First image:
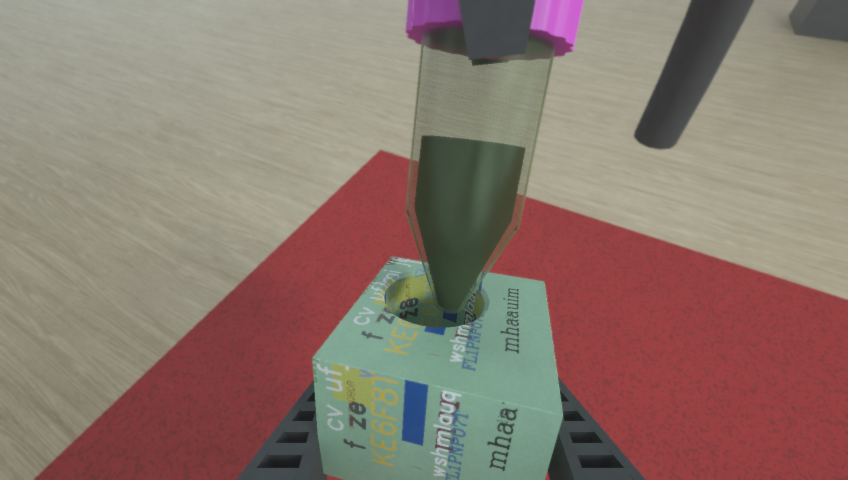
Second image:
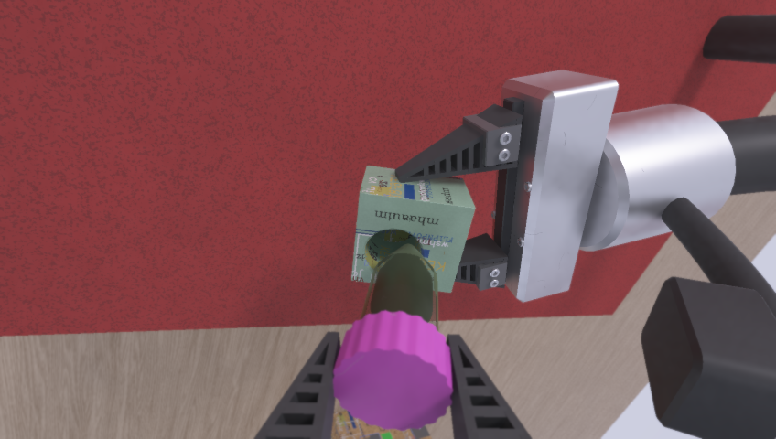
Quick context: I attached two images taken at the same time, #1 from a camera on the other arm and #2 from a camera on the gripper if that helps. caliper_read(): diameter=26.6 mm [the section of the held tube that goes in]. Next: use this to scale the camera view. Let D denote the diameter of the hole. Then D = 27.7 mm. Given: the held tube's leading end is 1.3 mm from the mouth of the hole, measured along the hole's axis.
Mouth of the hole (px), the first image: [434, 294]
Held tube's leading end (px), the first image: [448, 306]
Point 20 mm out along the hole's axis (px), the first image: [440, 226]
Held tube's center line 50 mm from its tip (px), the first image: [479, 96]
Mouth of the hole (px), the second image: [393, 255]
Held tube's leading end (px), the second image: [408, 249]
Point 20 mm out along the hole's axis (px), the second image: [391, 282]
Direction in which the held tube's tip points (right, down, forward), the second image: [0.12, -0.45, 0.89]
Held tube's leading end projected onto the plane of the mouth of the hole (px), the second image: [408, 248]
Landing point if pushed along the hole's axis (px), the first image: [448, 310]
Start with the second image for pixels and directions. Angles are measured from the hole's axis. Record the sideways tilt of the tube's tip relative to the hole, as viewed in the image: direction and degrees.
Right, 5°
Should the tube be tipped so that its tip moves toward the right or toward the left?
Its tip should move toward the left.
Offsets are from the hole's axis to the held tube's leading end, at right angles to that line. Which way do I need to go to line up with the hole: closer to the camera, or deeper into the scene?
Deeper into the scene.
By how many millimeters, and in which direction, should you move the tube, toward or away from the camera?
3.9 mm away from the camera
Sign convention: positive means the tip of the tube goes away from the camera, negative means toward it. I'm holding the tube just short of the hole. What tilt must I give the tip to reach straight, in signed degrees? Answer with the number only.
-2
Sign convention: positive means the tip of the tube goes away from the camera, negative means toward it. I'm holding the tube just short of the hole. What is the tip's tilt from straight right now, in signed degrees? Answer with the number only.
2
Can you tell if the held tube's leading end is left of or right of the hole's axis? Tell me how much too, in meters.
Right, 0.0073 m
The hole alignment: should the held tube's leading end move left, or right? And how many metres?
Left, 0.0073 m
